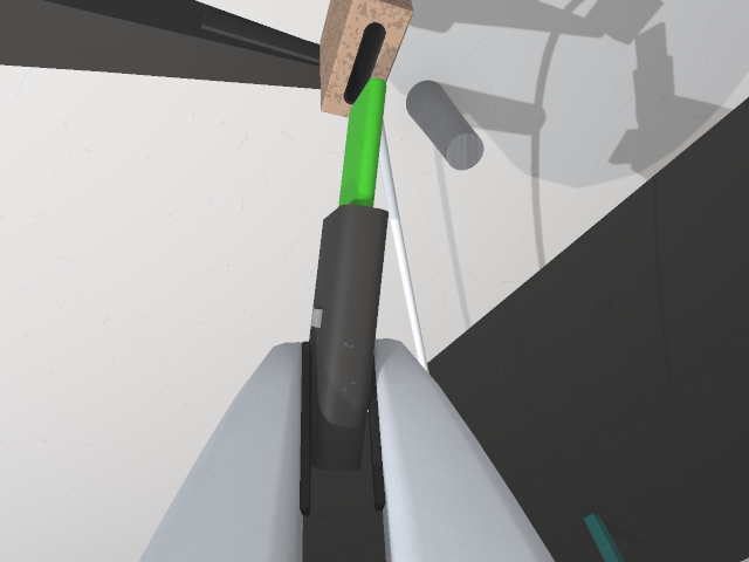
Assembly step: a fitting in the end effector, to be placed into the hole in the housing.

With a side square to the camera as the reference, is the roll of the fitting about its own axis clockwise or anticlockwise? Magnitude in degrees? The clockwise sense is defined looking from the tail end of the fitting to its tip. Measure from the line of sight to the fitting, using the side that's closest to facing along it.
13 degrees clockwise
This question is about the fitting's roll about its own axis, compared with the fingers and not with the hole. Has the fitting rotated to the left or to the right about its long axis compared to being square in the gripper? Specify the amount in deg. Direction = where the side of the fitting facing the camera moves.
13 degrees right
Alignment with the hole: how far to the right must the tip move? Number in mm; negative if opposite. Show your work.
Tip at (366, 97), hole at (363, 66)
Gap along the axis ≈ 10.1 mm
Pushed straight in, it lands at (363, 66)
Its miss has a component of 0.2 px to the right
Scale that way ≈ 5.07 px/mm
Offset = 0.2 / 5.07 = 0.0 mm
Final answer: 0.0
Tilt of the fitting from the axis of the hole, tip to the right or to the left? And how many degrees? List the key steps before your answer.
Tip at (366, 97)
50 mm back along its center line: (336, 368)
If it were straight, that would be at (391, 335)
The difference has a component of 67.7 px to the left
At about 6.58 px/mm, that's 67.7 / 6.58 = 10.3 mm
Its tail end leans asin(10.3 / 50) = 12° that way, so its tip points to the right
Final answer: 12 degrees right
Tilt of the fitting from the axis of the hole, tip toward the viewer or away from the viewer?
toward
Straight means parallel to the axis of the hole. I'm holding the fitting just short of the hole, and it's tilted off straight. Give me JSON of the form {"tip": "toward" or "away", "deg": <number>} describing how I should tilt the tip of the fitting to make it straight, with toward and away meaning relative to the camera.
{"tip": "away", "deg": 30}
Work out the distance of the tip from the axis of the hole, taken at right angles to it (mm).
0.0
